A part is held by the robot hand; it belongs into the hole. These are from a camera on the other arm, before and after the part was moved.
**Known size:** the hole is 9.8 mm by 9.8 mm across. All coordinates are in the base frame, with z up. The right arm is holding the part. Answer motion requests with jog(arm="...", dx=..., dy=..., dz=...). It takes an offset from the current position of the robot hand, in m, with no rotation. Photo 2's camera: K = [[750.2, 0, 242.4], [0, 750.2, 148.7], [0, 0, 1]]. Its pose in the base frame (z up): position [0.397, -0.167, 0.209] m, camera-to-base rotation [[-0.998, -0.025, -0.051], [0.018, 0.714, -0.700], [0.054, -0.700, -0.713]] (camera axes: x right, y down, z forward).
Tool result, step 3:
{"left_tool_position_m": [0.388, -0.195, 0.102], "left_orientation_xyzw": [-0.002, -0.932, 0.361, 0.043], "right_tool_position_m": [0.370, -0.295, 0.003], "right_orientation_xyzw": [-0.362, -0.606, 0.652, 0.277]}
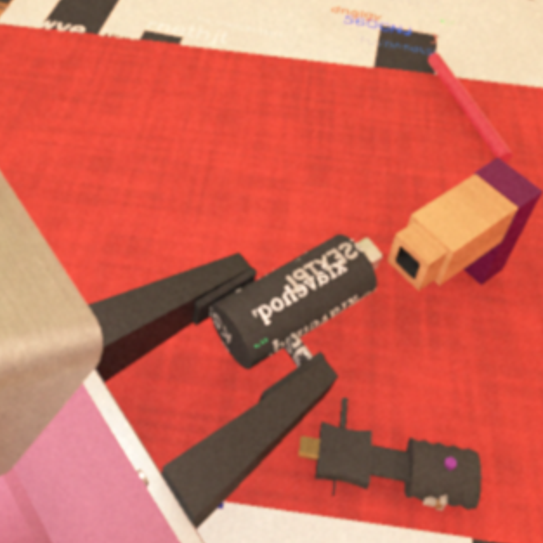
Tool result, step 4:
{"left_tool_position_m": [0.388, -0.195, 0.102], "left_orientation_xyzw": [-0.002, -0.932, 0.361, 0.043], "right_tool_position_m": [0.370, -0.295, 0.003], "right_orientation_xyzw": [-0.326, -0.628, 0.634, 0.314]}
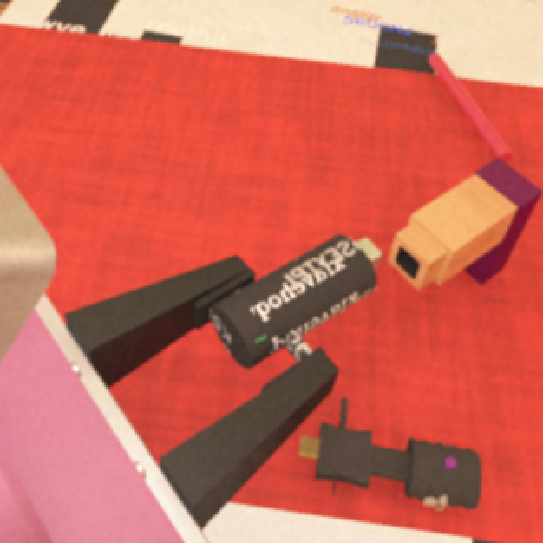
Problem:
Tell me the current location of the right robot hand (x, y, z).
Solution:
[0.370, -0.295, 0.003]
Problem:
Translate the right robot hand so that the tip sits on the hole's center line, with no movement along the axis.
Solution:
jog(arm="right", dx=-0.006, dy=0.008, dz=0.001)
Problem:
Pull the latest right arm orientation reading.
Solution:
[-0.326, -0.628, 0.634, 0.314]
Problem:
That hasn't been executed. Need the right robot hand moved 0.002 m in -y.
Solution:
jog(arm="right", dx=0.000, dy=-0.002, dz=0.000)
